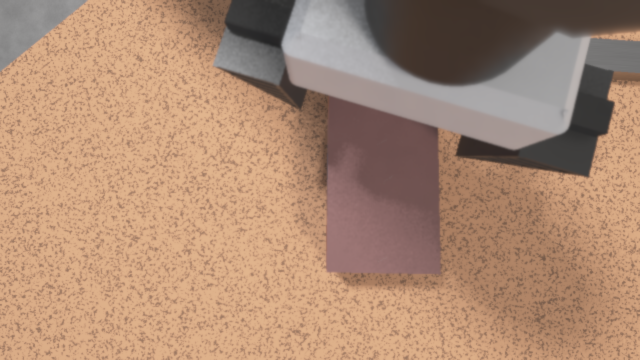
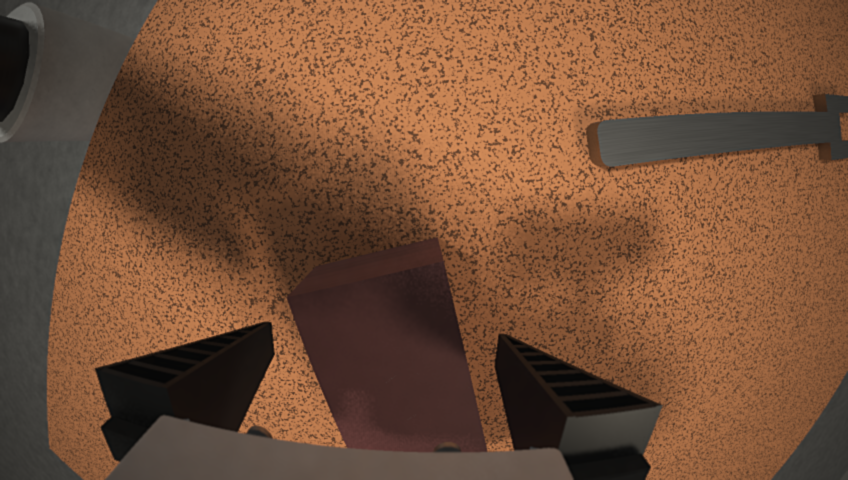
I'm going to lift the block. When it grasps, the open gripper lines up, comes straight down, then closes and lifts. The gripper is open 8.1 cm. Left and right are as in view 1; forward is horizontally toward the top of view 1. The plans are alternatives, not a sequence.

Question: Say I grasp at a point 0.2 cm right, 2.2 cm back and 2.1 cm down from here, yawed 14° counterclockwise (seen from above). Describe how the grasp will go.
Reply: It's held firmly, and lifts cleanly.

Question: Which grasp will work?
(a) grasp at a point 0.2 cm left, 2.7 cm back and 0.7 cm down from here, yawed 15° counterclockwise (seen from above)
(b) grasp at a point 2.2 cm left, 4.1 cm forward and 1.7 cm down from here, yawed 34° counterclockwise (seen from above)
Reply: (a)

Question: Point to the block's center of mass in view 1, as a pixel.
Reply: (377, 172)

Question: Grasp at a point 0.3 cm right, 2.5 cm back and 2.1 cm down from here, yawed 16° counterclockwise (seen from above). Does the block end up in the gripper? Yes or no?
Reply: Yes

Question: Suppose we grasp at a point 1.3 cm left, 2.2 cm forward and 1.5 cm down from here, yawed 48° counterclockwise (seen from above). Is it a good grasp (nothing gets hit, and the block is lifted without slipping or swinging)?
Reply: No.

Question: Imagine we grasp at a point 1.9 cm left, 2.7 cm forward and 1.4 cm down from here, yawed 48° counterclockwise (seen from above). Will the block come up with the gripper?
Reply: No.
